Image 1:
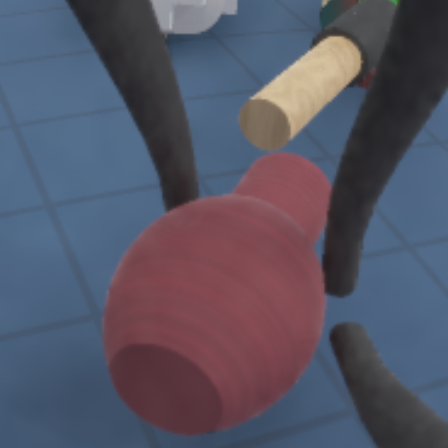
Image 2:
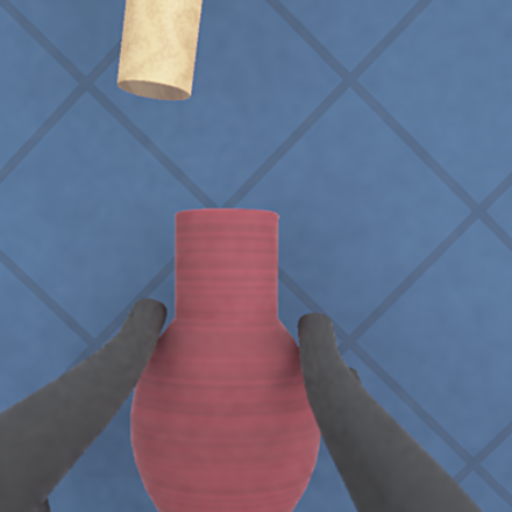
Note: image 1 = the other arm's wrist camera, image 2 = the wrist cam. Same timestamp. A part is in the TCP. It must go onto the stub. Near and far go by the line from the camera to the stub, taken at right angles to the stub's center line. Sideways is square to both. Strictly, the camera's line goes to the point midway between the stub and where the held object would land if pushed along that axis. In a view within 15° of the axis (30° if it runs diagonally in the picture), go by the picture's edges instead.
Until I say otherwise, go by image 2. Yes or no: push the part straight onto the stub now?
No. Swing the part's tail end 7.0° left, pivoting on its leading end. Move the part 17 mm left. Then guide it straight on.
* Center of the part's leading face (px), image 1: (289, 193)
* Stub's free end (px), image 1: (264, 124)
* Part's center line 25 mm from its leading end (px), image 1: (249, 256)
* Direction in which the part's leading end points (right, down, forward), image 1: [0.43, -0.63, 0.64]
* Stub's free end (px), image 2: (154, 90)
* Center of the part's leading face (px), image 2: (226, 213)
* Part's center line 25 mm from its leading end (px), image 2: (226, 339)
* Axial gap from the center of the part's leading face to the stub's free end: 22 mm
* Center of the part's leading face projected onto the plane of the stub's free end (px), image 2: (240, 103)
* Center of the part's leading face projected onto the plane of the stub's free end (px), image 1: (326, 151)
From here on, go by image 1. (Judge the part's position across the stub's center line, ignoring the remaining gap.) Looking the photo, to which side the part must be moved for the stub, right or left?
Left
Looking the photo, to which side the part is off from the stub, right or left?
Right
